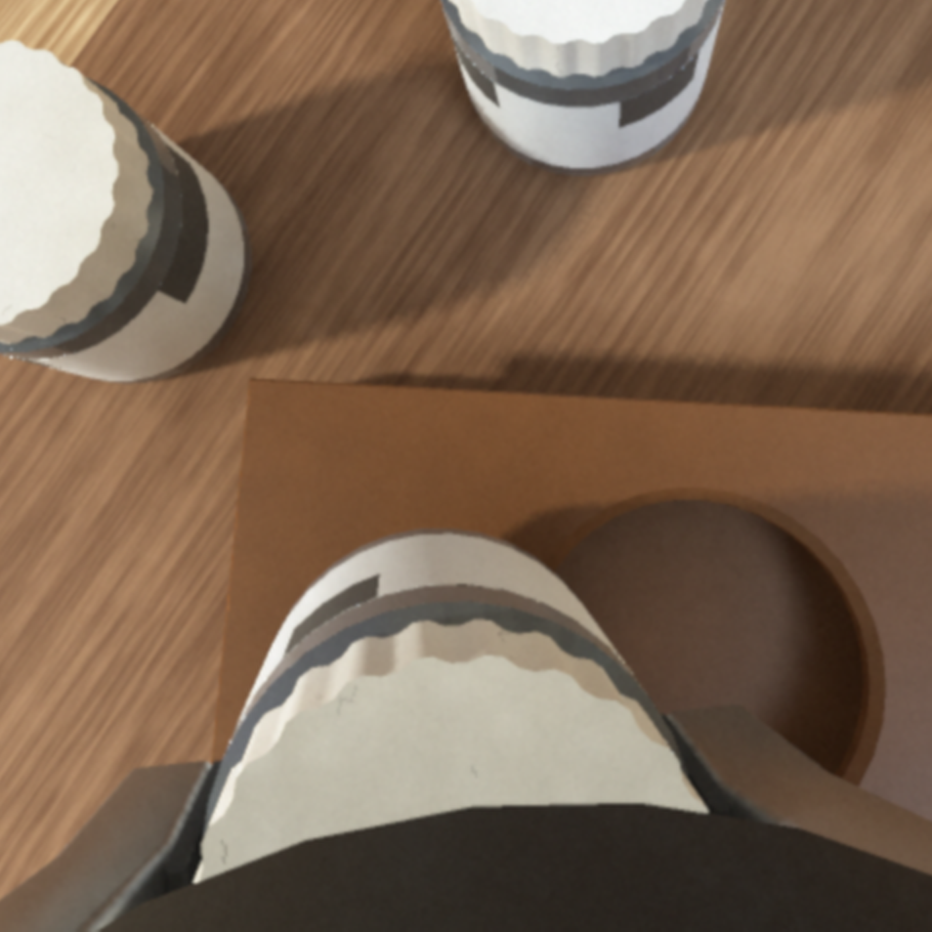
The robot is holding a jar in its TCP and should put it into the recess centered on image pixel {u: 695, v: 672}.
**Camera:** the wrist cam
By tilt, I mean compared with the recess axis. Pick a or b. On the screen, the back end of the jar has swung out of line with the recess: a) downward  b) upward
a

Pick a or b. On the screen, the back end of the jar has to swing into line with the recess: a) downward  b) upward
b

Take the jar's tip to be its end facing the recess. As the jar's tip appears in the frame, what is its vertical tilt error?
Tip tilted up

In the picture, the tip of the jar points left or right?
left

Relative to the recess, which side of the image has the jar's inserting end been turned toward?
Left

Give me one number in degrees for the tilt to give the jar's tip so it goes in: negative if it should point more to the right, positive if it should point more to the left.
-10.4°

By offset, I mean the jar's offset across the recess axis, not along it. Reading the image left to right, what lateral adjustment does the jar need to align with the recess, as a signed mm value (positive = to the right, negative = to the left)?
+36.0 mm

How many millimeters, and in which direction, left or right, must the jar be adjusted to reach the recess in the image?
36.0 mm, right

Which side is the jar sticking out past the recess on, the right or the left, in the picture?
left

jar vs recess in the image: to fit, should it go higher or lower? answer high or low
high

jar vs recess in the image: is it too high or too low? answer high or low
low

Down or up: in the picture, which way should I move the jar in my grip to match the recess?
up
